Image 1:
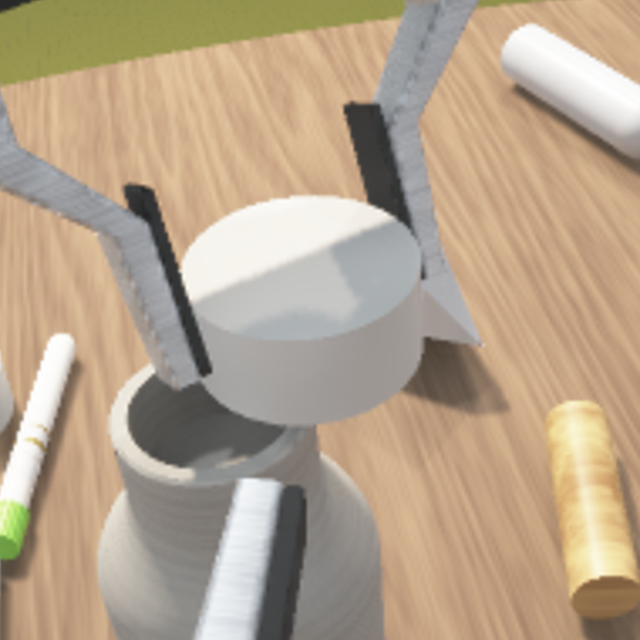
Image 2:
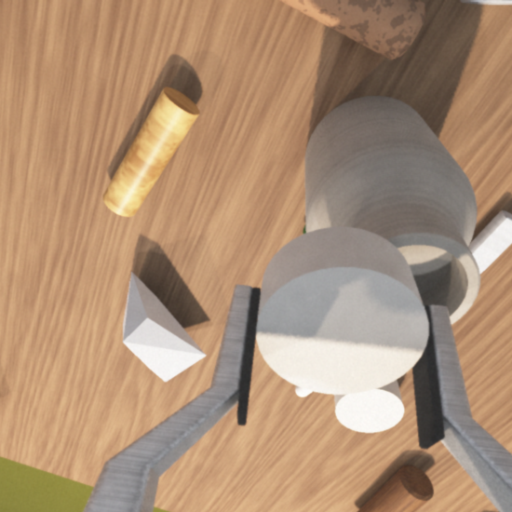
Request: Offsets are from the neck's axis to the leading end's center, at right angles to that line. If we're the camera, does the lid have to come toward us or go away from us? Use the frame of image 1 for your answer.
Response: toward us
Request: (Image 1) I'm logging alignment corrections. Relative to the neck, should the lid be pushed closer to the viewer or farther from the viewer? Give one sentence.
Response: It should be pushed closer to the viewer.
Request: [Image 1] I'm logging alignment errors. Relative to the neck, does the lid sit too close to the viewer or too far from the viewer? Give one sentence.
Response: It sits too far from the viewer.
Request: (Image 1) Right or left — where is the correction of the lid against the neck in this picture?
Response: Left
